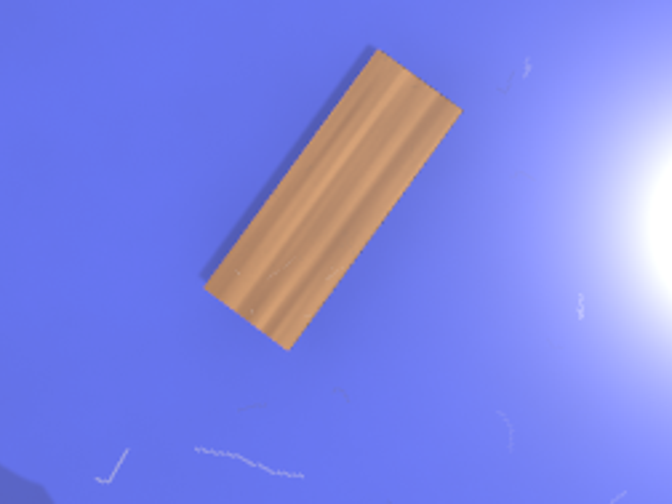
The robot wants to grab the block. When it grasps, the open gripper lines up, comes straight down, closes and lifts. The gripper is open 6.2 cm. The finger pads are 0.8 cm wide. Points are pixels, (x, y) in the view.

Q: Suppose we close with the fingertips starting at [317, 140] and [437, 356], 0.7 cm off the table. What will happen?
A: A finger hits the block on the way in.
